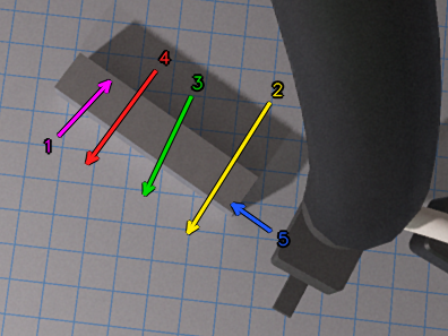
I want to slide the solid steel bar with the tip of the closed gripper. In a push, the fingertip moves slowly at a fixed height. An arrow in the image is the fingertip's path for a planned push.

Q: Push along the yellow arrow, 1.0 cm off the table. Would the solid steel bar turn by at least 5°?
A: Yes
